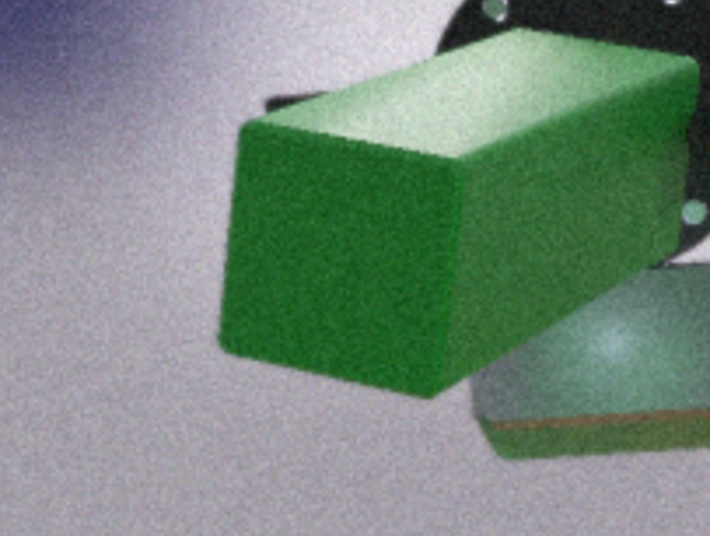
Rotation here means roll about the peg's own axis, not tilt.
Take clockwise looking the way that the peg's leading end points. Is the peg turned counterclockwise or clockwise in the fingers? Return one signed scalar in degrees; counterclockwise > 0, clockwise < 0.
13

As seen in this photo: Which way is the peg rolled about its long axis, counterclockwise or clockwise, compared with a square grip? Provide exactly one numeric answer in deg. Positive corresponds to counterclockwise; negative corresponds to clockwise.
-13
